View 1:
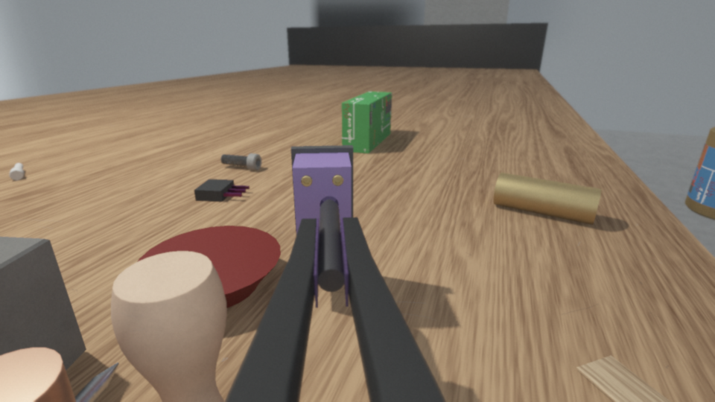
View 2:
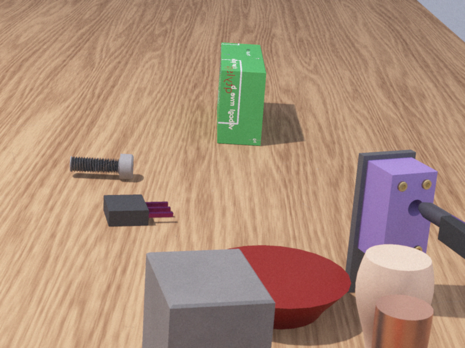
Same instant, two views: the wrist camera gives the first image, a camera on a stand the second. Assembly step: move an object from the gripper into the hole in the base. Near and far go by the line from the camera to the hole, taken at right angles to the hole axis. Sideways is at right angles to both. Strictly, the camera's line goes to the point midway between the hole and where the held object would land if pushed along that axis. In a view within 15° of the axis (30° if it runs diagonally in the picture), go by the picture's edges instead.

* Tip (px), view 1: [329, 204]
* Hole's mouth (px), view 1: [329, 204]
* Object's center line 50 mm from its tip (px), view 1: [331, 274]
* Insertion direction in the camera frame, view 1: [-0.05, -0.37, 0.93]
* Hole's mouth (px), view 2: [415, 207]
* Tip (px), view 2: [422, 207]
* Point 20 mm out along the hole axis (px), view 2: [441, 224]
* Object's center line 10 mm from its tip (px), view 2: [435, 215]
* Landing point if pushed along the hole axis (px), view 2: [416, 203]
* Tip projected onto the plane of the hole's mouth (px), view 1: [329, 199]
